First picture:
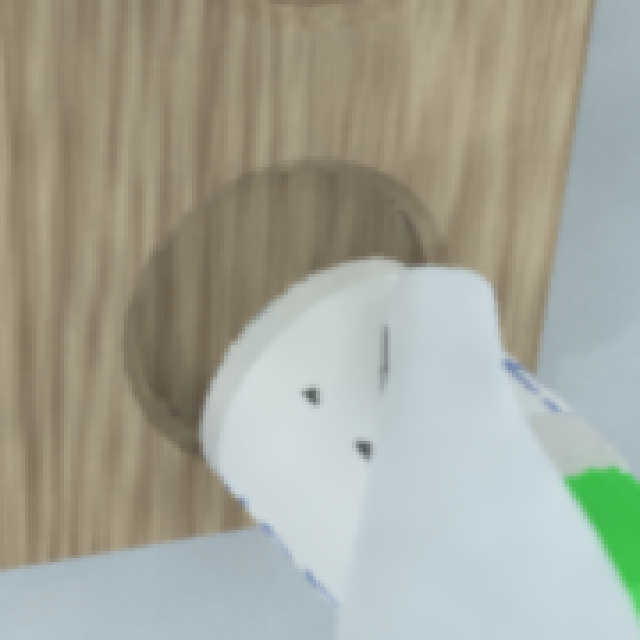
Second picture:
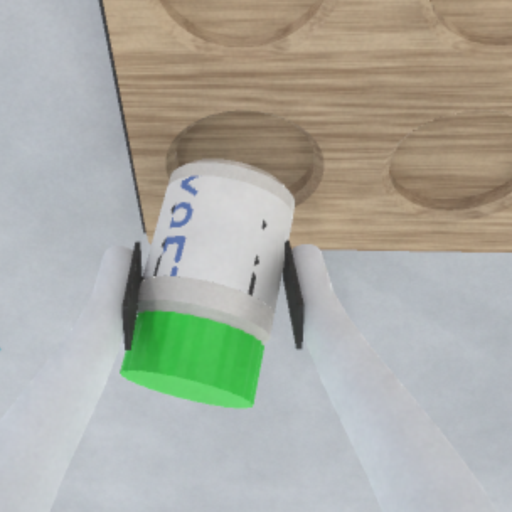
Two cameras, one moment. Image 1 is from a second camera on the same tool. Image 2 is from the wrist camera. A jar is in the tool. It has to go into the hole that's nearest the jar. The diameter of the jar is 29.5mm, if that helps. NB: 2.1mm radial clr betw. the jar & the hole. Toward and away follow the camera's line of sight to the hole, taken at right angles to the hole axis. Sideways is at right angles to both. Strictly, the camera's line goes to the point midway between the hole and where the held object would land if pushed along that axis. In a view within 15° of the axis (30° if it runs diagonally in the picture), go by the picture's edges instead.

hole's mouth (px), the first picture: (294, 320)
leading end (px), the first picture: (309, 365)
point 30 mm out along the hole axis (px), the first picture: (409, 470)
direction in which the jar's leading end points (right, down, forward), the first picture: [-0.61, -0.55, 0.57]
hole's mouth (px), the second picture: (244, 169)
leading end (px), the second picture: (233, 185)
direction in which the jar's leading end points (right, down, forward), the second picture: [0.23, -0.88, 0.42]
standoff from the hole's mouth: 5.6 mm
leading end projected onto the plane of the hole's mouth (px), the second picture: (234, 168)
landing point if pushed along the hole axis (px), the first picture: (290, 340)
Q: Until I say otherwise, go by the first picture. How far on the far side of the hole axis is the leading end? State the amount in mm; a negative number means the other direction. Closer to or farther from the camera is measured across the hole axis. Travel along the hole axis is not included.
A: +1.8
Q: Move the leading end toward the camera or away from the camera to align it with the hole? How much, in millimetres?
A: toward, 1.8 mm
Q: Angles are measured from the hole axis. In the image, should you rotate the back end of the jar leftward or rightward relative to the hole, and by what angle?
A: Leftward, 6.6°
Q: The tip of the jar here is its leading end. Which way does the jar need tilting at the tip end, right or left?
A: Right
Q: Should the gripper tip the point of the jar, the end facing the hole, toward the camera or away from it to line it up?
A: Away from it
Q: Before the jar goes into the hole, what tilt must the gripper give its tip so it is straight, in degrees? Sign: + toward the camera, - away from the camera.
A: -18.0°
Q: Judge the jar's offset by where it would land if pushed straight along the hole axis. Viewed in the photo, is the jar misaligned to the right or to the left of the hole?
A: Left
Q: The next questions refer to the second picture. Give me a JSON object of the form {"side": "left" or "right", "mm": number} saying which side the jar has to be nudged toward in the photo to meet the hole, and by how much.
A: {"side": "right", "mm": 2.4}
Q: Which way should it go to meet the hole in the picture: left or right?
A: Right
